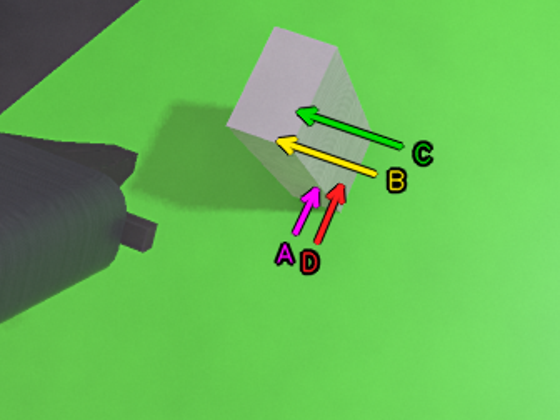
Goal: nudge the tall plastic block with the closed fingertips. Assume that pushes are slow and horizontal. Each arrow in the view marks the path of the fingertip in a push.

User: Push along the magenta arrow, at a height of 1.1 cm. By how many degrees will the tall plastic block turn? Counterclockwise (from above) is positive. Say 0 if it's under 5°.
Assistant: 0
